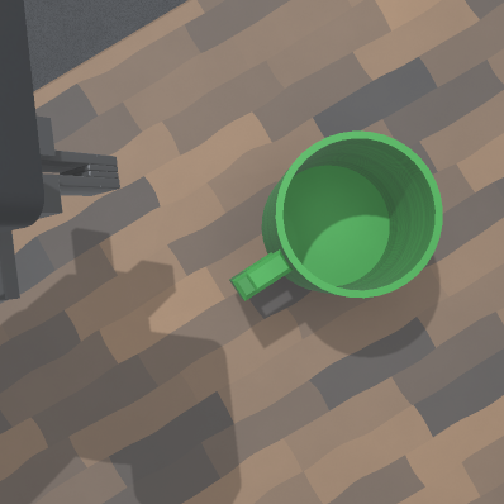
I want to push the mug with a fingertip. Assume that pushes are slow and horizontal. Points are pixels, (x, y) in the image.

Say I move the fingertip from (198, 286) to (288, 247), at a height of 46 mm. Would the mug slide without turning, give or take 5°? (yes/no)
yes
